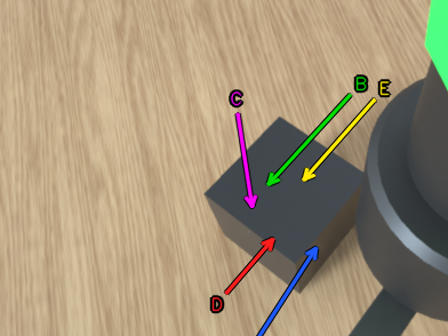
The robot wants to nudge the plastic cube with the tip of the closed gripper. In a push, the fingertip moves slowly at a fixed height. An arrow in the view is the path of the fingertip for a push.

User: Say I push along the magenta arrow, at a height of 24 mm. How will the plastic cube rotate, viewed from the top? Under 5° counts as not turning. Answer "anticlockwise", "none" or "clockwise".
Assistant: anticlockwise
